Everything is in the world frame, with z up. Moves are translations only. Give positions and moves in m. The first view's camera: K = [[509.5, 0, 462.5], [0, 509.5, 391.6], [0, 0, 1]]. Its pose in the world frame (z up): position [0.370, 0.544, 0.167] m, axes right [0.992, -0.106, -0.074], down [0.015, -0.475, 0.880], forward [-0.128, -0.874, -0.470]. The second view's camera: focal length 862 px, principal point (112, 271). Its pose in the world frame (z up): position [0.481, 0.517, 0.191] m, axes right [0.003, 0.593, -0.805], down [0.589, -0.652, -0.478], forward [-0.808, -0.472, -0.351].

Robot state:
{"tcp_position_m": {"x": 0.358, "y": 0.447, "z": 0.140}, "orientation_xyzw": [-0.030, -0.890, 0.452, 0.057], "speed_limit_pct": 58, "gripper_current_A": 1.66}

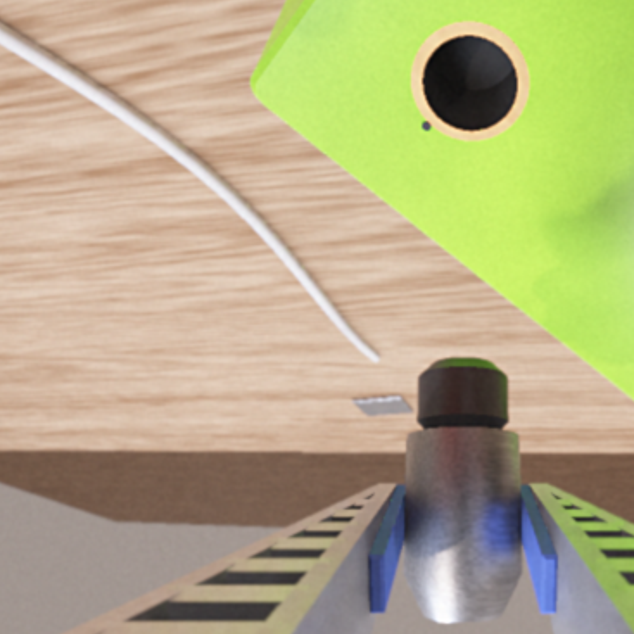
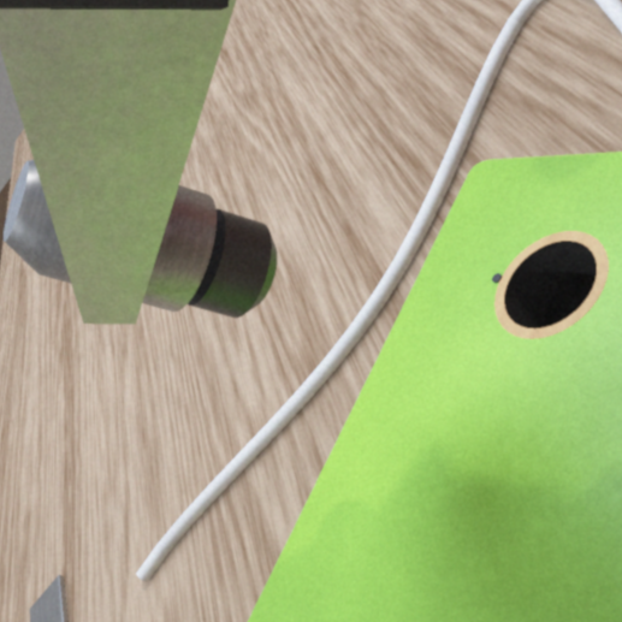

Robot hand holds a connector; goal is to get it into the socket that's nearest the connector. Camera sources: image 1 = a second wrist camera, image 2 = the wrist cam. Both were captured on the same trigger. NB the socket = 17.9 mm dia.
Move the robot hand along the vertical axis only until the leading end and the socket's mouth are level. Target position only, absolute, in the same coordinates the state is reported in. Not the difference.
{"x": 0.358, "y": 0.447, "z": 0.098}
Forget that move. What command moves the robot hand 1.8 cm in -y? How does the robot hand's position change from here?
{"x": 0.000, "y": -0.018, "z": 0.000}
